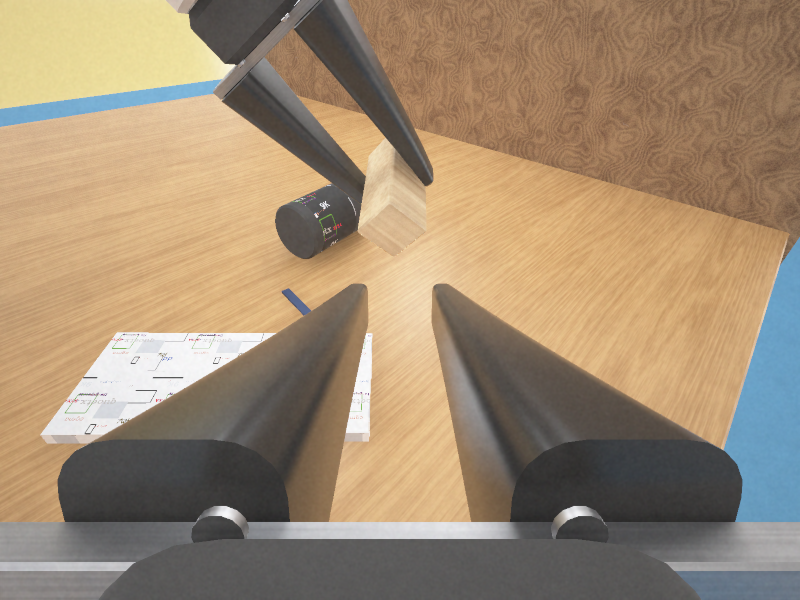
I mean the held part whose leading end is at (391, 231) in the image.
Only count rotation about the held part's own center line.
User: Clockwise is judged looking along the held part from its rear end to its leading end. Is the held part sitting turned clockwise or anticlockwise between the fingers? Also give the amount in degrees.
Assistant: clockwise, 11°
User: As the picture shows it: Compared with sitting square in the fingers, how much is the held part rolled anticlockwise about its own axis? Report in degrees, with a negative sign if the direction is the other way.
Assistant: +11
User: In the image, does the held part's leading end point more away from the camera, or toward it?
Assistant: toward
